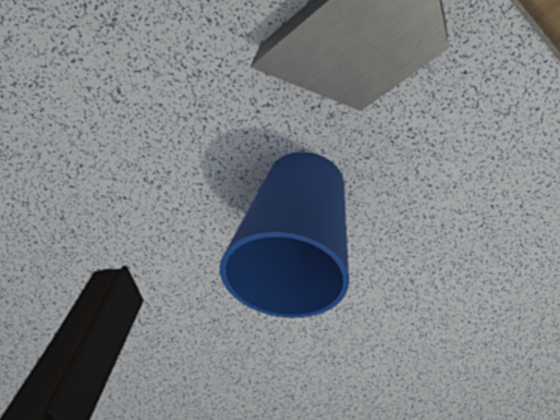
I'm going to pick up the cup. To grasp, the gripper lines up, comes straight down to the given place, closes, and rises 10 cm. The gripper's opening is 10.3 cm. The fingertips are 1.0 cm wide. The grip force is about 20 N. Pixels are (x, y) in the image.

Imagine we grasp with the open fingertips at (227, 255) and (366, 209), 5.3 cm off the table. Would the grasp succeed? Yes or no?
Yes
